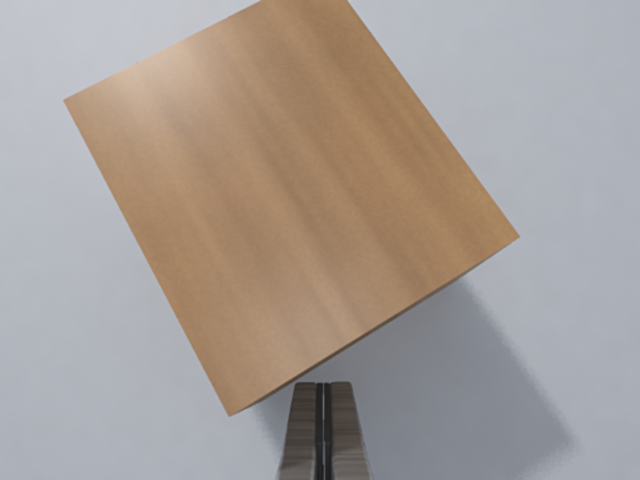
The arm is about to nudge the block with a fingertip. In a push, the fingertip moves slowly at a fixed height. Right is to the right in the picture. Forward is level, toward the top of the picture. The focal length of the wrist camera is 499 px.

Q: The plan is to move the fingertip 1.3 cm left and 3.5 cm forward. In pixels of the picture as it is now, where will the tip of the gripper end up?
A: [276, 287]

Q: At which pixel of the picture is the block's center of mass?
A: [290, 206]

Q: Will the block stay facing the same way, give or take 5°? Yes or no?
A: No

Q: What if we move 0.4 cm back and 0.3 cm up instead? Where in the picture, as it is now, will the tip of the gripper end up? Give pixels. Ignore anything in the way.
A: [323, 436]

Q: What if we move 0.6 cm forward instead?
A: [323, 397]
